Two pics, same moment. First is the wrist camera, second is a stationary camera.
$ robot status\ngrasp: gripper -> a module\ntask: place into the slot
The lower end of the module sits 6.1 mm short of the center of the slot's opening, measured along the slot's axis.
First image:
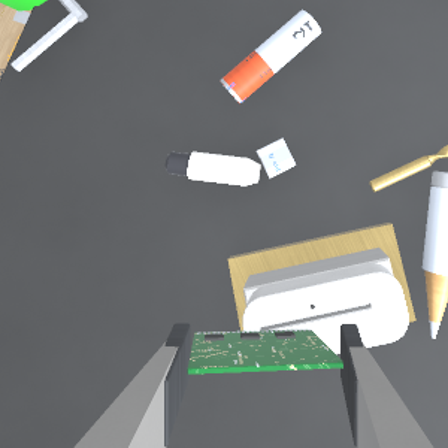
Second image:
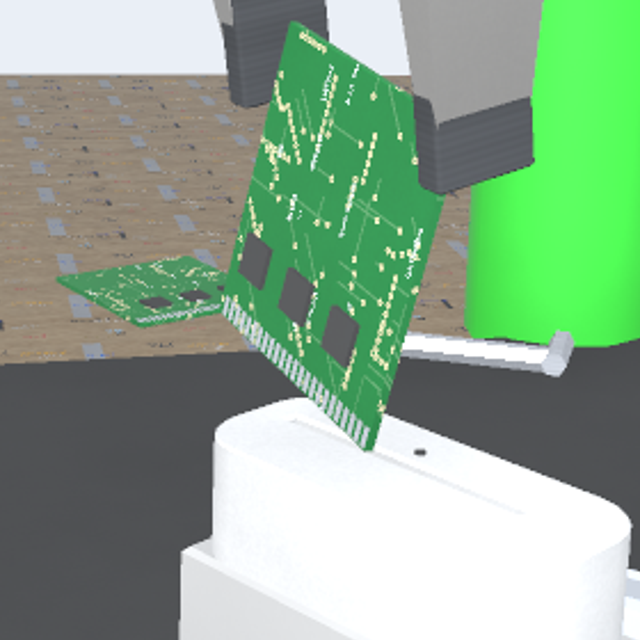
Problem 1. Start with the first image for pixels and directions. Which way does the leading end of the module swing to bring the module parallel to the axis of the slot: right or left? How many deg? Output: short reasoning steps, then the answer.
Leading end at (253, 332)
50 mm back along its center line: (266, 364)
If it were straight, that would be at (237, 387)
The difference has a component of 25.7 px right
At about 3.14 px/mm, that's 25.7 / 3.14 = 8.2 mm
Its back end leans asin(8.2 / 50) = 9° that way, so its leading end points left
=> 9 deg right
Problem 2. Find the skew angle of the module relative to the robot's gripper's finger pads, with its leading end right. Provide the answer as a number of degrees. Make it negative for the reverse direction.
-8
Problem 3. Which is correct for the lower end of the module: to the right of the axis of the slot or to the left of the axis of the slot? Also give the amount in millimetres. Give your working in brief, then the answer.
Leading end at (253, 332), slot at (314, 317)
Gap along the axis ≈ 6.1 mm
Pushed straight in, it lands at (254, 327)
Its miss has a component of 58.4 px left
Scale that way ≈ 2.3 px/mm
Offset = 58.4 / 2.3 = 25.4 mm
=> 25.4 mm left
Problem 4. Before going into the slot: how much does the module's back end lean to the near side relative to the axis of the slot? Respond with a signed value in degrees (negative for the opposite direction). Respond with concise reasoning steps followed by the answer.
Leading end at (253, 332)
50 mm back along its center line: (266, 364)
If it were straight, that would be at (237, 387)
The difference has a component of 24.8 px to the near side
At about 3.43 px/mm, that's 24.8 / 3.43 = 7.2 mm
Its back end leans asin(7.2 / 50) = 8° that way, so its leading end points to the far side
=> 8
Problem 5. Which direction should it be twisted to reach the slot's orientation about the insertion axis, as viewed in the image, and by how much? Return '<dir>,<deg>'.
counterclockwise,12
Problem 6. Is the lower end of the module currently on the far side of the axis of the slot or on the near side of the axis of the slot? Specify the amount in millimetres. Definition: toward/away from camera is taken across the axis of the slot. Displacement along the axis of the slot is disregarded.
7.3 mm to the far side
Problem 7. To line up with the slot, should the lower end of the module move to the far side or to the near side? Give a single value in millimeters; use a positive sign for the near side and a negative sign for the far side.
7.3
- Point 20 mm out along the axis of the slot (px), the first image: (316, 333)
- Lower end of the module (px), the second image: (290, 377)
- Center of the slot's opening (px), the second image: (401, 461)
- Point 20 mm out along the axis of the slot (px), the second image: (407, 340)
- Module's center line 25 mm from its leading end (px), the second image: (326, 240)
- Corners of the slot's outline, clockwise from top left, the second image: (287, 418), (296, 414), (528, 509), (519, 513)
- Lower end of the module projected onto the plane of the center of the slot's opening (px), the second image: (289, 412)
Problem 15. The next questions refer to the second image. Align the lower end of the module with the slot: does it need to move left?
No
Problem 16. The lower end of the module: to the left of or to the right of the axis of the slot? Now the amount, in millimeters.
18.3 mm left
